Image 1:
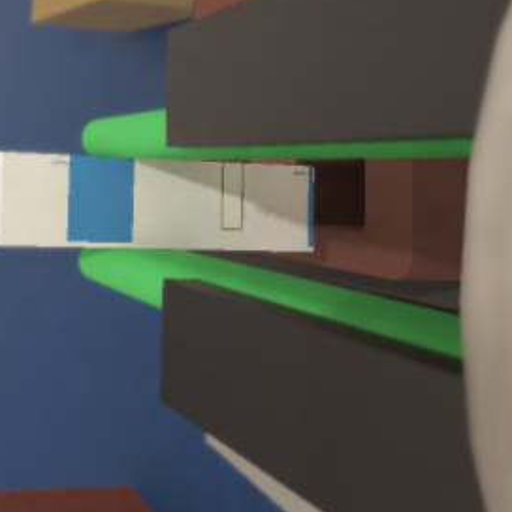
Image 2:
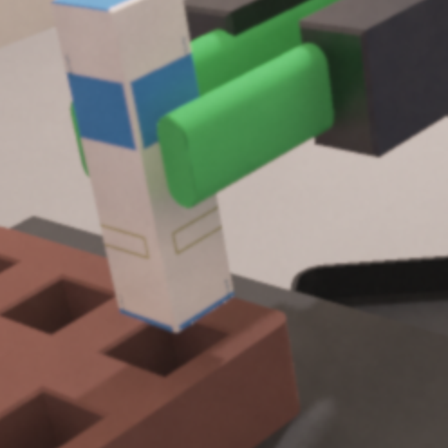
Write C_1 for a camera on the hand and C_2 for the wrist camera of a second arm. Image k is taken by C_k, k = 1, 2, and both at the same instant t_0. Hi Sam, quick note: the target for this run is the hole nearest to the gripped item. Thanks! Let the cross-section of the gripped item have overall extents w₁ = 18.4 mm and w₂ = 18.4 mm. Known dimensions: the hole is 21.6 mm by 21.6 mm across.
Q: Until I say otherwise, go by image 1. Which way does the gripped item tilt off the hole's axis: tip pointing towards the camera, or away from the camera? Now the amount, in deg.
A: 0.0°
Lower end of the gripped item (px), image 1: (285,206)
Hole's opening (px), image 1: (325,182)
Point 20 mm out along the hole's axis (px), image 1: (248,178)
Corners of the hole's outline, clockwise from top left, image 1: (293,137), (362,134), (361,232), (292,224)
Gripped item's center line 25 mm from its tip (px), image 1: (186,203)
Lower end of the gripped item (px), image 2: (177,305)
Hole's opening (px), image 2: (166,341)
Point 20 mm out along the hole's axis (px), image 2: (149,264)
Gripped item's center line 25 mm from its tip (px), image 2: (157,203)
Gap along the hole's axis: 10.7 mm
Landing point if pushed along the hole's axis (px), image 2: (185,346)
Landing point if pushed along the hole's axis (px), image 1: (326,208)
